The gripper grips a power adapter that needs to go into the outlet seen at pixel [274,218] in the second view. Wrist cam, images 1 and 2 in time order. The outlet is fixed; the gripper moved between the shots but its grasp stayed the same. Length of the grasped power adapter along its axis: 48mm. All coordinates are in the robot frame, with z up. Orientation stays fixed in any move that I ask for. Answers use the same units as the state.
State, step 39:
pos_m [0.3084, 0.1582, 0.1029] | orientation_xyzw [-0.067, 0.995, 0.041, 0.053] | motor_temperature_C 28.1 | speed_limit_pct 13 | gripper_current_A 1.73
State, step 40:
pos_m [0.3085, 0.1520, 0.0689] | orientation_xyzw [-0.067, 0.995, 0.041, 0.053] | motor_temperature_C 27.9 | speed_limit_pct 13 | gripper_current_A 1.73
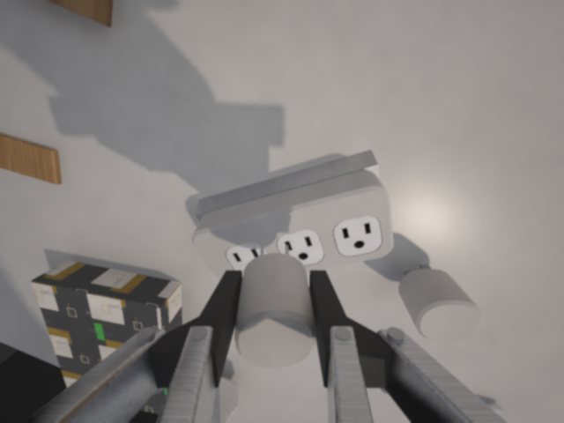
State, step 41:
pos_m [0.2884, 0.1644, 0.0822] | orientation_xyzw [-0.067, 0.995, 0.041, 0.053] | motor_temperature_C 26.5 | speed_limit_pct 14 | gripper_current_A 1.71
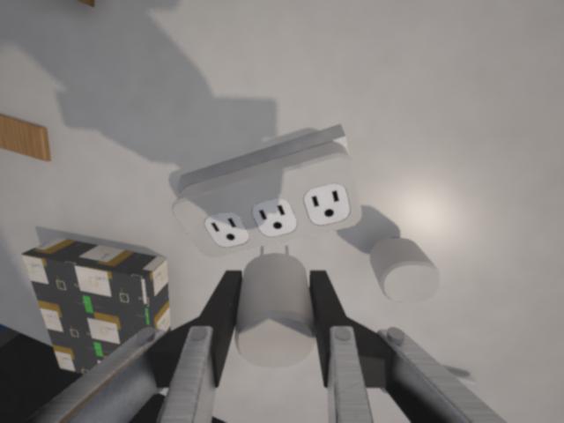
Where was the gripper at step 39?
[0.3084, 0.1582, 0.1029]
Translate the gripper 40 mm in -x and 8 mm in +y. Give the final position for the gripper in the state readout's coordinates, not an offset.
[0.2484, 0.1724, 0.0822]
